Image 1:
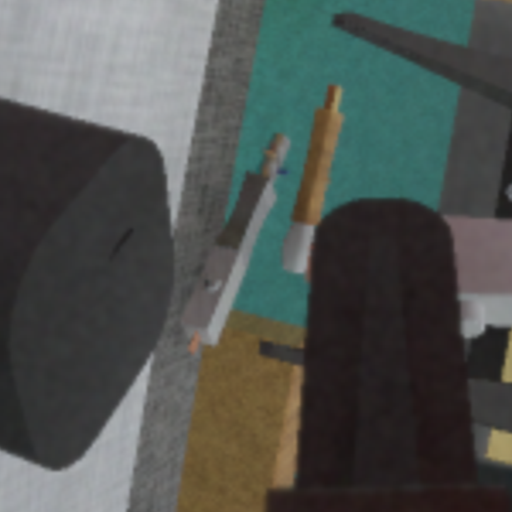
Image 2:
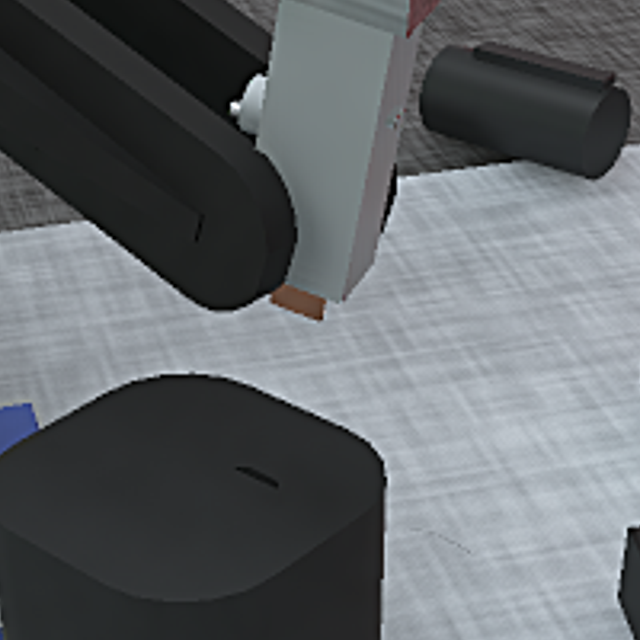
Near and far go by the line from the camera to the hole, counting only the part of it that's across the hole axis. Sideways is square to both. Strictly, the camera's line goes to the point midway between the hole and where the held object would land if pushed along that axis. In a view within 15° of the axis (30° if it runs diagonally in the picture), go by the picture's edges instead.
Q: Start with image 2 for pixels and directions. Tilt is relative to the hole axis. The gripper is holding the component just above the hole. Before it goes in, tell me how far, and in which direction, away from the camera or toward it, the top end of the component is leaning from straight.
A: 7 degrees, toward the camera

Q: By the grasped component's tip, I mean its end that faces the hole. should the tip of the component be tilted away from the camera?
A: no

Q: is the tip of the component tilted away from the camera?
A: yes

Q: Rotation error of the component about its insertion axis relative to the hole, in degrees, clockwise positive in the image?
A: -18

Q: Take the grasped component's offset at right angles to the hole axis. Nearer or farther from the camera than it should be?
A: nearer

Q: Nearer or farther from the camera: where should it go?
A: farther

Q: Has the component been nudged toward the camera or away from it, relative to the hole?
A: Toward it

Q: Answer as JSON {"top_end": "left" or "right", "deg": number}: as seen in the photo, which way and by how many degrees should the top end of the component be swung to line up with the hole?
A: {"top_end": "left", "deg": 9}

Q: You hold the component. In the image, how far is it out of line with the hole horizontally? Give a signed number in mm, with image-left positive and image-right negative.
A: -4 mm

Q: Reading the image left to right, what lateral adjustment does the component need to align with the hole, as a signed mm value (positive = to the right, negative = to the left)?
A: -4 mm

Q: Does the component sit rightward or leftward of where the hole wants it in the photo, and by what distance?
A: Rightward, 4 mm
